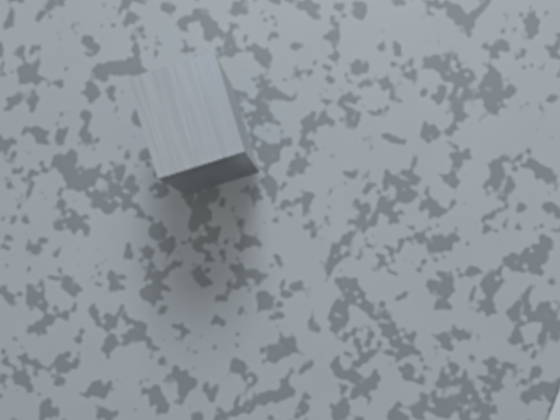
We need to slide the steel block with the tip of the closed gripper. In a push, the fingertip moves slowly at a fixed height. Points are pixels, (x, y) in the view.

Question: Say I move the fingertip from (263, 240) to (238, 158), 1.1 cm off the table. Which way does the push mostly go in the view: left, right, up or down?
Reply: up

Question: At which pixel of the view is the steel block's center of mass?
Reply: (198, 129)

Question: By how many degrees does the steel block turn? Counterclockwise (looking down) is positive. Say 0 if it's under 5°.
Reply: 9
